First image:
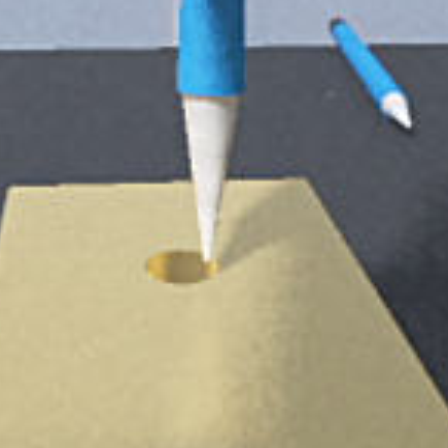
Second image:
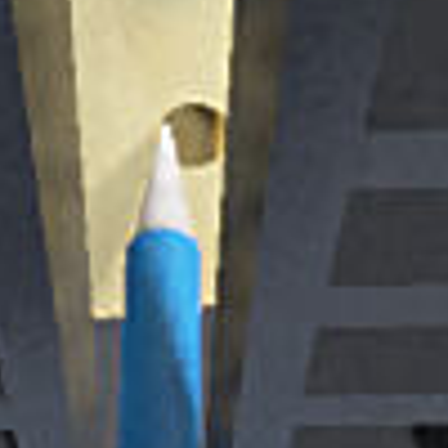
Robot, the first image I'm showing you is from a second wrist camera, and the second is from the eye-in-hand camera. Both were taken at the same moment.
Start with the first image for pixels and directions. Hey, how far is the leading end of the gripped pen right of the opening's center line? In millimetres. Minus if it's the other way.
3
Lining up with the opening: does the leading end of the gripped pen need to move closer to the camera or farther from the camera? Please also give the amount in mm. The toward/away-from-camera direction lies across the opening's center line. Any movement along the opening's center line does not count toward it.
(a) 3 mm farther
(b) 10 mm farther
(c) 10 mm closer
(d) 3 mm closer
a
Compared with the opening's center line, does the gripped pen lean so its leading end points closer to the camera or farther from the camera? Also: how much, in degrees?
Closer, 8°
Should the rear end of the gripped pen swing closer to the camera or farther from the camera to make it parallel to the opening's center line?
Closer
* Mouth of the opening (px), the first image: (181, 266)
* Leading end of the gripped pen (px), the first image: (207, 258)
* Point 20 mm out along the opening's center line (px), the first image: (182, 107)
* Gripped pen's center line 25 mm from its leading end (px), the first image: (211, 51)
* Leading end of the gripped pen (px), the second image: (165, 128)
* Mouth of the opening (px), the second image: (193, 136)
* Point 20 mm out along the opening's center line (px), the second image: (195, 240)
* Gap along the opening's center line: 2 mm
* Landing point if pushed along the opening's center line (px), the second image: (165, 117)
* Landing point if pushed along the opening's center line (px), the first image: (207, 277)
